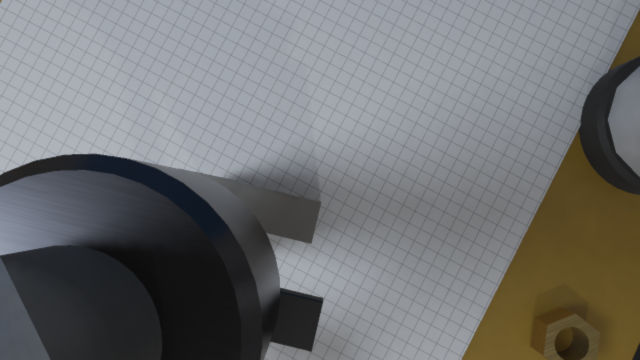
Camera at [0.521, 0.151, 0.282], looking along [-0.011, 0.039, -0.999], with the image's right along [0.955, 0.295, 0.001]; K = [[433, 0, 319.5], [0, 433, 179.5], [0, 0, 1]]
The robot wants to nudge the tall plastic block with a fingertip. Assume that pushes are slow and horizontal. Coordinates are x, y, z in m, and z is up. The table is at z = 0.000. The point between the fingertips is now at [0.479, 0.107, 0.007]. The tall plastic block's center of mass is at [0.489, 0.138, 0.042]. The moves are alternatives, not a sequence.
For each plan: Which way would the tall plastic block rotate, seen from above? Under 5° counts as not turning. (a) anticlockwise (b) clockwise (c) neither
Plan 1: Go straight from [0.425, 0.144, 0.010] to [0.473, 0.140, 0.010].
c
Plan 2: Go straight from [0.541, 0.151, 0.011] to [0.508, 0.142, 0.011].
c
